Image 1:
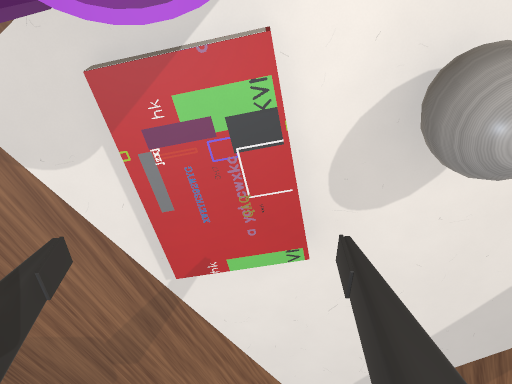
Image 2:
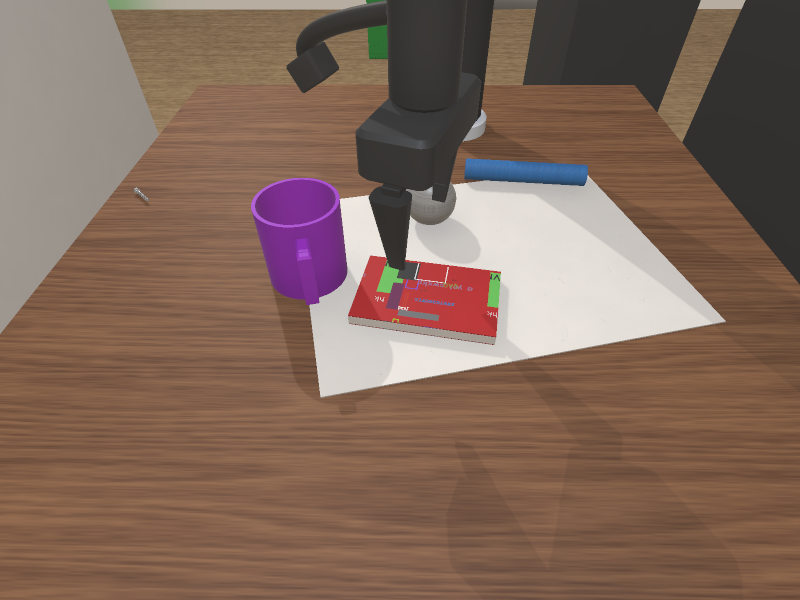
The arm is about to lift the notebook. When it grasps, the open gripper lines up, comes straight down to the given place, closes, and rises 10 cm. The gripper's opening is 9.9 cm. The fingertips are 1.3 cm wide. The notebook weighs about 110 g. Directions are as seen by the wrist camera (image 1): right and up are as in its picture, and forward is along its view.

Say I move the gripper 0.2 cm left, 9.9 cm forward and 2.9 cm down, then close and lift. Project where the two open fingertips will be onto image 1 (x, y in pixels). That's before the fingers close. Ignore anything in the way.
(143, 270) and (299, 269)

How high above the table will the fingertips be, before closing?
1.1 cm

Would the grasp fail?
Yes.
